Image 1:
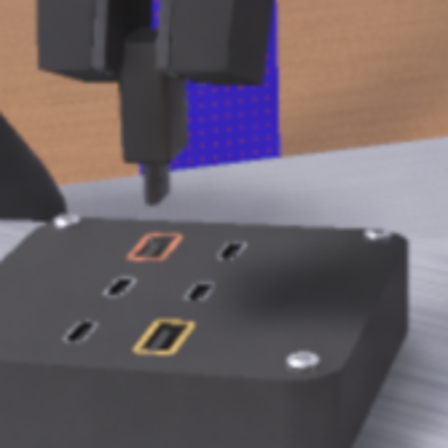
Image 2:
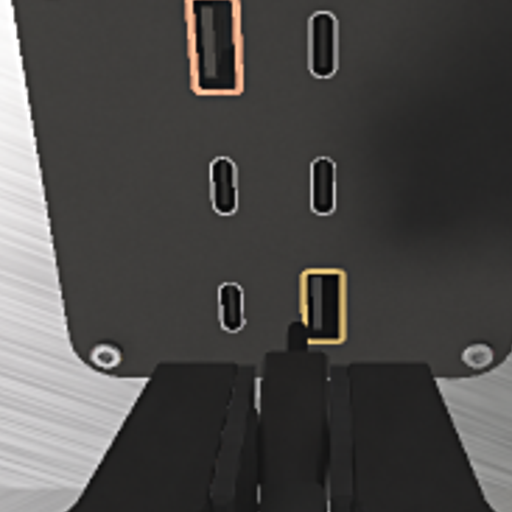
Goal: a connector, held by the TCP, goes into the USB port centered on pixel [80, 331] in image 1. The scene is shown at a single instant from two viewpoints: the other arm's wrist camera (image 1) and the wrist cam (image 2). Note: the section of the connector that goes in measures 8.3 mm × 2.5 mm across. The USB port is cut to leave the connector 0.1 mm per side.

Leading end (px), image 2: (298,345)
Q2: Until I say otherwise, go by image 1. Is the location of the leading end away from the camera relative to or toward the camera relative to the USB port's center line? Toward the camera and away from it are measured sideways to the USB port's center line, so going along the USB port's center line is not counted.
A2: Away
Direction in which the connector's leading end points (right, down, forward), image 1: [0.07, 0.93, 0.35]
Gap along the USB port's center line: 18.8 mm
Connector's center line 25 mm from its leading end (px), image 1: (150,37)
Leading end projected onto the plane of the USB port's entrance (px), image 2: (301,253)
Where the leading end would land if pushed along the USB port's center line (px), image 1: (162,314)
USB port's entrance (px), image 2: (231,307)
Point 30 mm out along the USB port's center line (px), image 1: (69,143)
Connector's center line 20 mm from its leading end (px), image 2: (293,476)
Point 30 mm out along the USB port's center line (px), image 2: (209,472)
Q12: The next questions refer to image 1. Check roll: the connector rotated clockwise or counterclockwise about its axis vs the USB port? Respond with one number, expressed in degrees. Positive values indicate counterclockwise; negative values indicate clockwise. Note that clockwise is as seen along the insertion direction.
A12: 0
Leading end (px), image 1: (157,198)
